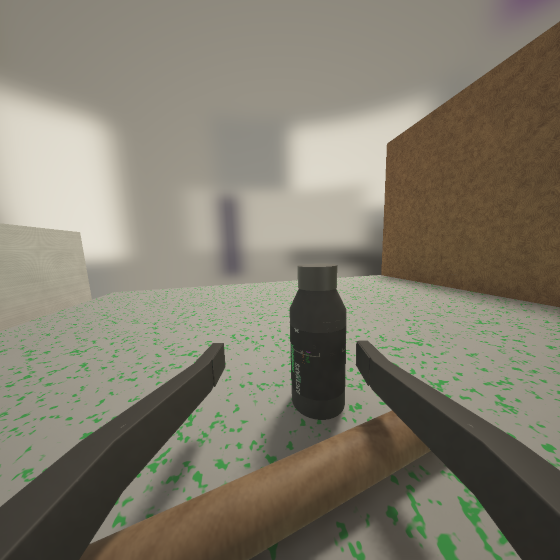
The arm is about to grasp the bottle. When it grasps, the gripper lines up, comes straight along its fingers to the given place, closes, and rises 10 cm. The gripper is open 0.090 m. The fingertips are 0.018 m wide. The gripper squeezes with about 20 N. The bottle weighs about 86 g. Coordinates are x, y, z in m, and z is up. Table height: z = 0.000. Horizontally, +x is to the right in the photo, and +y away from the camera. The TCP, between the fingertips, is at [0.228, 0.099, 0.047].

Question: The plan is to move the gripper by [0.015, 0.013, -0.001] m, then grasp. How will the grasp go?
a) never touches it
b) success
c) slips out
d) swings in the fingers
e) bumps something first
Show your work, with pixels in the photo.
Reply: Open fingertips: [248, 346] and [369, 344]
Their height above the table: 0.047 m
Way in: clear.
The fingers overlap it by 0.018 m from their tips.
Width at the pads: 0.040 m
Once gripped, the pads press on it about 10° from head-on.
Weight: about 86 g
Center of mass: [317, 342]
The pads can hold that.
Answer: b
